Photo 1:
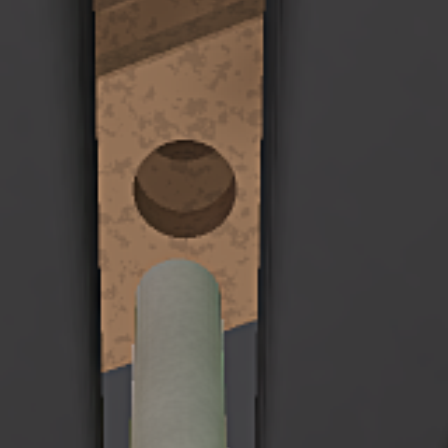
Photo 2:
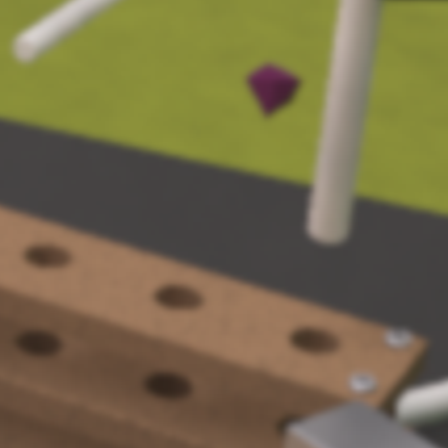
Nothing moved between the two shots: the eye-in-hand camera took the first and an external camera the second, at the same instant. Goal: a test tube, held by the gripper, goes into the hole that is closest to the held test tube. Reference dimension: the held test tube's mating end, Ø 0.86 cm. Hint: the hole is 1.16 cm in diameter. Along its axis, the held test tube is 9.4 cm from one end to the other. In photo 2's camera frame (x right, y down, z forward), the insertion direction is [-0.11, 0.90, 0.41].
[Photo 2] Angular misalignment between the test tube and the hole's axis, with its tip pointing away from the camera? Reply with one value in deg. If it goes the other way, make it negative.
0.0
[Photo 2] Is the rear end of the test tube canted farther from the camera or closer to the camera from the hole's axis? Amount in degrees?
0.0 deg
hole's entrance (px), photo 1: (184, 190)
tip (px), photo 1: (178, 294)
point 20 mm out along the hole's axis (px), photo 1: (185, 266)
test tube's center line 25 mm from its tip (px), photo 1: (178, 415)
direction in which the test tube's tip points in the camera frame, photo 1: [0.00, -0.61, 0.79]
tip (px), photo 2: (327, 234)
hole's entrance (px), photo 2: (314, 340)
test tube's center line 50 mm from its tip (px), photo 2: (359, 22)
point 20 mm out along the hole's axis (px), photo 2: (326, 261)
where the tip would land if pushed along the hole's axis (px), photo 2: (312, 339)
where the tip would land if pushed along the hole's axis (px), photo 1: (178, 191)
